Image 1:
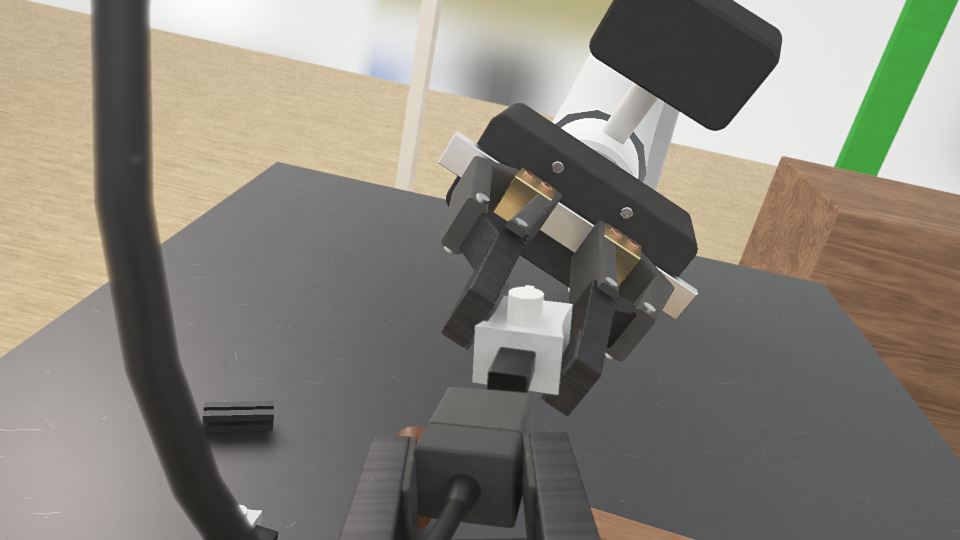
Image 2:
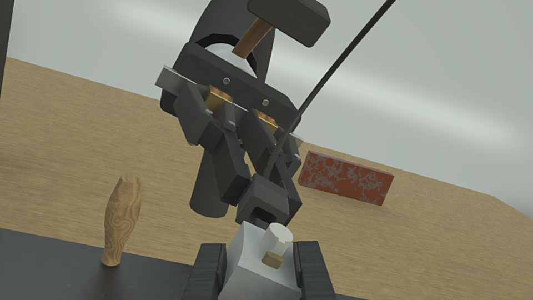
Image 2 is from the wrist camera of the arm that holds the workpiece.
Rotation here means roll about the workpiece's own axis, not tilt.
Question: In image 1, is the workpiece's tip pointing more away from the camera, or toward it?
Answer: Toward
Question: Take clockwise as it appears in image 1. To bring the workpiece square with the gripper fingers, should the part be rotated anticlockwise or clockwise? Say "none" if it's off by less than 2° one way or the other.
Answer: Clockwise
